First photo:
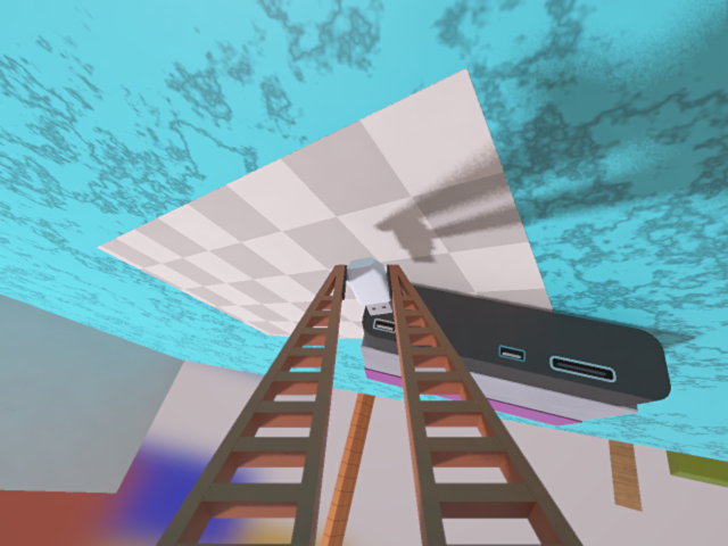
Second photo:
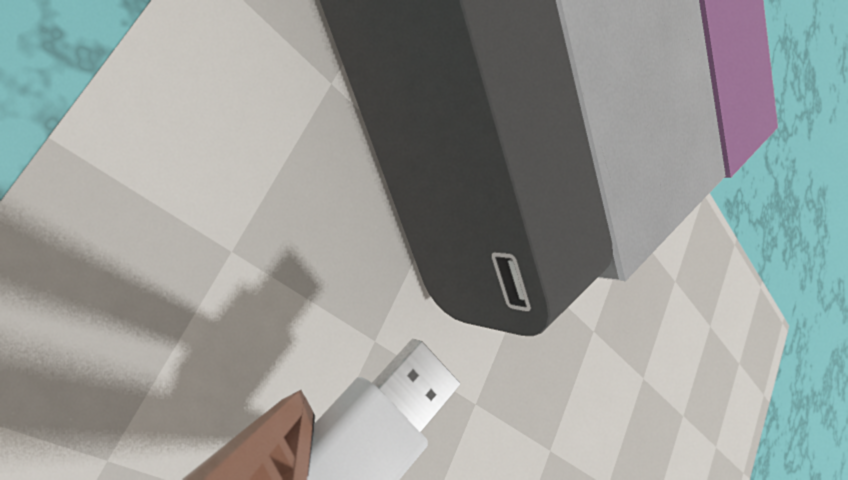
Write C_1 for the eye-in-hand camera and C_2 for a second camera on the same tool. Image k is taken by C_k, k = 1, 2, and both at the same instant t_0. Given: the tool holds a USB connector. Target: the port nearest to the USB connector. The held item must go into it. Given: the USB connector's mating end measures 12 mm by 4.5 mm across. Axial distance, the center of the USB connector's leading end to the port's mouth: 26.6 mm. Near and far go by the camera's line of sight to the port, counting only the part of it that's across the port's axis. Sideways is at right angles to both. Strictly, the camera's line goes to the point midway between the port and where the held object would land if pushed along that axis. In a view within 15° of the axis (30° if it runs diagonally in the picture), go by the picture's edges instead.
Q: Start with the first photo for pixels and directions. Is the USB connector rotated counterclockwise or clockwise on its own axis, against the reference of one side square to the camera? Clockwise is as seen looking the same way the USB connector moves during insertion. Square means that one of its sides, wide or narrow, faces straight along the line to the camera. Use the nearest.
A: clockwise
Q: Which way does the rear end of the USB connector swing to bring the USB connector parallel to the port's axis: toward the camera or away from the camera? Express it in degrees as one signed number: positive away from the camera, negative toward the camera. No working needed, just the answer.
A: -12.8
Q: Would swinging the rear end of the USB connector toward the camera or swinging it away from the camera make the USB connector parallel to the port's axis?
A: toward
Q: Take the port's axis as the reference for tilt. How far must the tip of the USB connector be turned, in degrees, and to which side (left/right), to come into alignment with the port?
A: 13.0 degrees, left
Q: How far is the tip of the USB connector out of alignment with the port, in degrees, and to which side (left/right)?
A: 13.0 degrees, right
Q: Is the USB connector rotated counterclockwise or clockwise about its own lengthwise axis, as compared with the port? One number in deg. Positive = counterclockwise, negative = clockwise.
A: 14.6
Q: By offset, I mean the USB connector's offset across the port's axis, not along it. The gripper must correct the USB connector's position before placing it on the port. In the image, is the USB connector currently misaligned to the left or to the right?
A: To the left
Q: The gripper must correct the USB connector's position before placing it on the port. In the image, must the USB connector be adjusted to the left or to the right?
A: To the right
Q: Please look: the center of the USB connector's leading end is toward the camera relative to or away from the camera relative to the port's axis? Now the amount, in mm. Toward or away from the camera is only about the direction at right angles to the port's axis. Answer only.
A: toward, 1 mm
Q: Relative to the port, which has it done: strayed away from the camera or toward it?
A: toward
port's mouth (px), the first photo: [385, 325]
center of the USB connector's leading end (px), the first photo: [381, 310]
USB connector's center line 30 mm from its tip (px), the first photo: [365, 274]
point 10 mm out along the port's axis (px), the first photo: [385, 319]
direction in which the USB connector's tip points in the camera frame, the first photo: [0.28, 0.65, 0.71]
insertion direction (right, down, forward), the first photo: [0.06, 0.49, 0.87]
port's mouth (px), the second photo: [511, 282]
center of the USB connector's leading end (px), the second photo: [436, 360]
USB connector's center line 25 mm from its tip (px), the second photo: [344, 465]
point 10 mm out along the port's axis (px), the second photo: [482, 306]
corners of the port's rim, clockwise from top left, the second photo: [494, 256], [512, 257], [527, 307], [509, 304]
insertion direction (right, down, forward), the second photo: [0.67, -0.47, 0.57]
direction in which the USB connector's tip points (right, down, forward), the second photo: [0.66, -0.68, 0.33]
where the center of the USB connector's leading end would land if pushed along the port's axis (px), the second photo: [518, 288]
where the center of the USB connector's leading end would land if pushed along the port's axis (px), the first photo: [382, 327]
